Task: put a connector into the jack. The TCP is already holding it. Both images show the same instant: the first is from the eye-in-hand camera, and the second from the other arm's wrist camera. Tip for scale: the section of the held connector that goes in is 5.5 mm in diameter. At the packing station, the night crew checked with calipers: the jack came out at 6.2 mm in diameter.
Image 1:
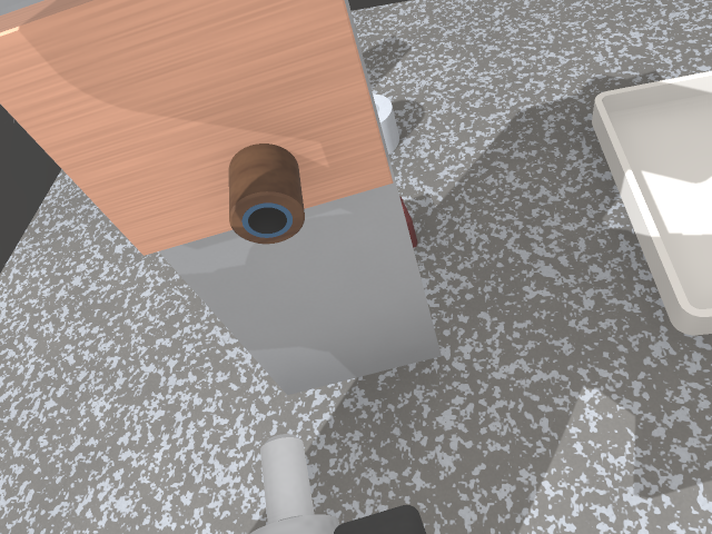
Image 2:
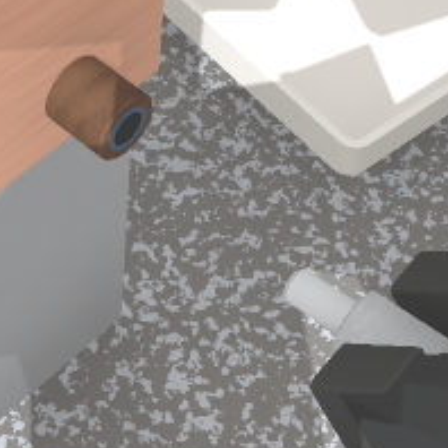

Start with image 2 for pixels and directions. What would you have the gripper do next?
Swing the connector's back end 3° toward the bottom of the picture, pivoting on its tip. Move the connector 3.7 mm toward the top of the picture and 2.7 mm nearer to the camera. Then slide it straight in.
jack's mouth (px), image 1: (267,220)
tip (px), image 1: (281,440)
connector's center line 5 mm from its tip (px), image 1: (286,479)
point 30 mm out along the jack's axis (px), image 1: (279,391)
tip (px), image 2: (291,281)
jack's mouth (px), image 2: (127,128)
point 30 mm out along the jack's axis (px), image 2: (277,239)
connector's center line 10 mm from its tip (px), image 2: (347,318)
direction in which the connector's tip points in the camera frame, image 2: [-0.77, -0.49, 0.41]
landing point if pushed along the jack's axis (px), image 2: (119,152)
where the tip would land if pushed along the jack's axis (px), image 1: (267,239)
